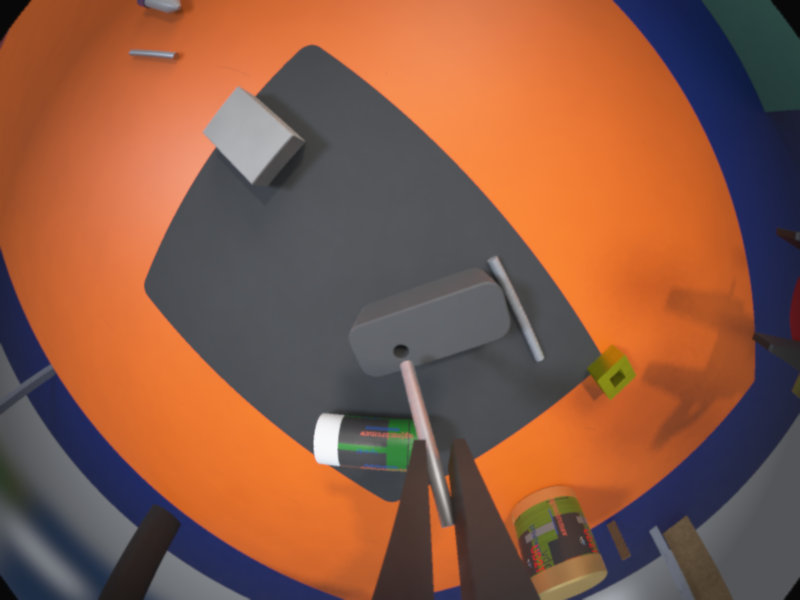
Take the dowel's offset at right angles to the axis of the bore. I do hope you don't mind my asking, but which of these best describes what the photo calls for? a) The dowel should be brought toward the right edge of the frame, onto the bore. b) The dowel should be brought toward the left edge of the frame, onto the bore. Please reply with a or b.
b
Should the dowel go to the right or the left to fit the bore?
It should go to the left.
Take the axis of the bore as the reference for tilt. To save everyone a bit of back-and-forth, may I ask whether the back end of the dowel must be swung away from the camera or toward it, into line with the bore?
Toward
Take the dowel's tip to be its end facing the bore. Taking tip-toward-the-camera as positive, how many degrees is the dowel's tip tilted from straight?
23 degrees
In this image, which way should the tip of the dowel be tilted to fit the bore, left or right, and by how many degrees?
Right, 15 degrees
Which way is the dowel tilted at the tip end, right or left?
Left
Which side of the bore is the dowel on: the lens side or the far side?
the far side
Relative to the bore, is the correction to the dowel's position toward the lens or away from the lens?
Toward the lens
